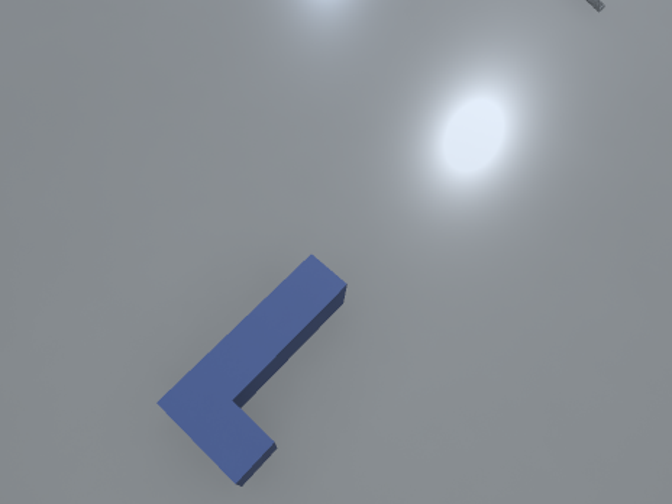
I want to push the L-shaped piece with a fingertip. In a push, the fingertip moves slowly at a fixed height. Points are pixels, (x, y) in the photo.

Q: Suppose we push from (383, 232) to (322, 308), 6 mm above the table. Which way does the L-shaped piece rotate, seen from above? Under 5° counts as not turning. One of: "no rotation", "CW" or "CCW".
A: no rotation
